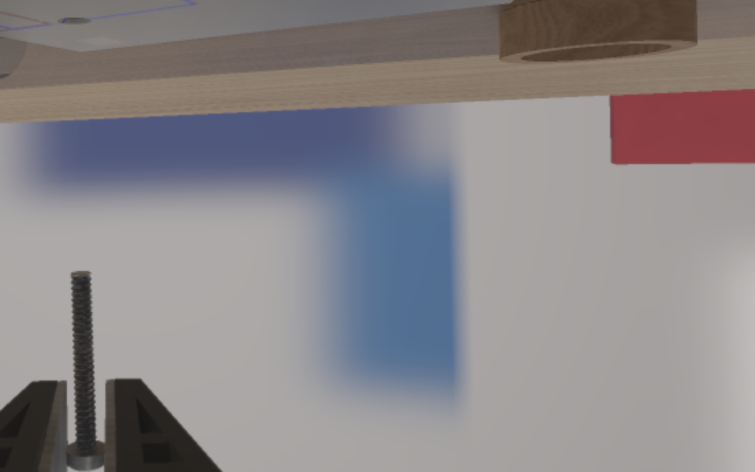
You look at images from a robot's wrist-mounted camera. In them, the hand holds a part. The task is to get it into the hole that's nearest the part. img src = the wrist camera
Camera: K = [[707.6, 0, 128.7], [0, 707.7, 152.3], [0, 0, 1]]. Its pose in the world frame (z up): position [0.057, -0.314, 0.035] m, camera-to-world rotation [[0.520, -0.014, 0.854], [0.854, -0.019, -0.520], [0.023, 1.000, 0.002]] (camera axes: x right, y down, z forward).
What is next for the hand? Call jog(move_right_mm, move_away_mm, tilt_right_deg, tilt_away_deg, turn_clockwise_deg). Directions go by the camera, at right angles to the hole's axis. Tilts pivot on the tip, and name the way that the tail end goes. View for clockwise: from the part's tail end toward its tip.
jog(-0.1, 0.0, 0, 0, 0)
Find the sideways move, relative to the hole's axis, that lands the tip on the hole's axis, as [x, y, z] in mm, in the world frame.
[-0.1, -0.1, 0.0]
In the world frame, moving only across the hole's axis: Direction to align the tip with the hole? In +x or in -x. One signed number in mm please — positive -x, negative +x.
0
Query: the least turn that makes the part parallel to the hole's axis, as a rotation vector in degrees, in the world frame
[1, 0, 0]
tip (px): (80, 272)
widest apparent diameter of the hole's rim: 26 px
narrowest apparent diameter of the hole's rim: 5 px
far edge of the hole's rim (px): (74, 23)
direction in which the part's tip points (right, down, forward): [-0.03, -1.00, 0.00]
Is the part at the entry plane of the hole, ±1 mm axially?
no
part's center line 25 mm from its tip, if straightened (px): (85, 455)
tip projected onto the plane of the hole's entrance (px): (74, 20)
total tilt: 0.6°
